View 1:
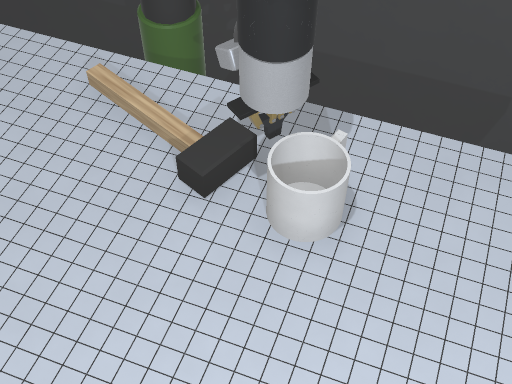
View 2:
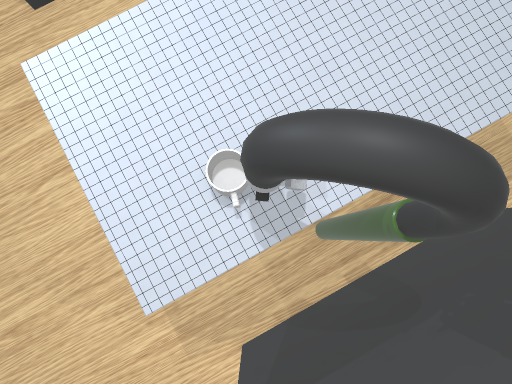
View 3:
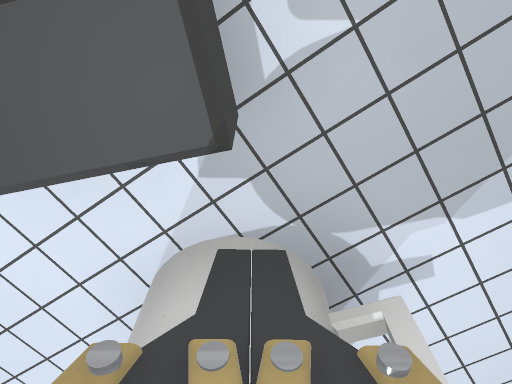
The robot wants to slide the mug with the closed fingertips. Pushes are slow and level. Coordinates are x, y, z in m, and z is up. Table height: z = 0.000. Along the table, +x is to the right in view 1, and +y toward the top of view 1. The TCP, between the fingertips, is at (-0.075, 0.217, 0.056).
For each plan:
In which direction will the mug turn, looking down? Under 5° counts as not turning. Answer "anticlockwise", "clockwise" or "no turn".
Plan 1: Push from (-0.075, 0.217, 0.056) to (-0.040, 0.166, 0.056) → no turn
